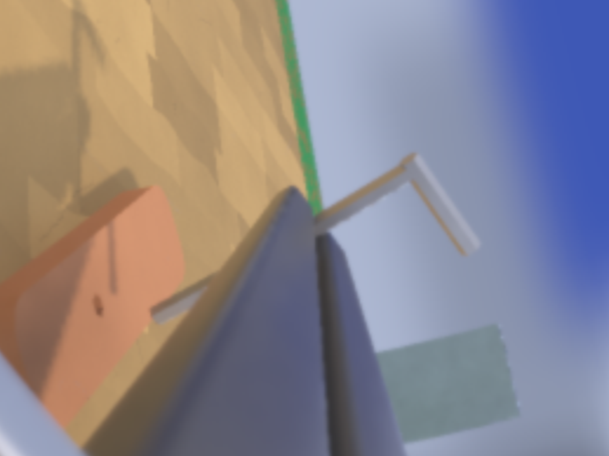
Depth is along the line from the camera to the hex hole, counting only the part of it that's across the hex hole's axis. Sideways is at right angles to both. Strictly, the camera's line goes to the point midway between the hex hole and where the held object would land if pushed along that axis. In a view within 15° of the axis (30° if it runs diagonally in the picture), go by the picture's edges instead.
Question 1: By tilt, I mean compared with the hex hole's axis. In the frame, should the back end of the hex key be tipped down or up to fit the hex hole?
down
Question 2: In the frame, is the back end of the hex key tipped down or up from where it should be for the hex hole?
up
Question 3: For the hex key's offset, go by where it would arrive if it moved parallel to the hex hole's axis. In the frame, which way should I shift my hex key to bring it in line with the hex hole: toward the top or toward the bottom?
top
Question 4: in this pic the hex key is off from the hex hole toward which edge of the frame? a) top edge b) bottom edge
b
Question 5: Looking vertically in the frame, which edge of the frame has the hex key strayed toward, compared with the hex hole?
The bottom edge
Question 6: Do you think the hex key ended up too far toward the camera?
No
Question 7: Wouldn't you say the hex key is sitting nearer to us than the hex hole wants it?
No
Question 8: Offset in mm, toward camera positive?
-4 mm
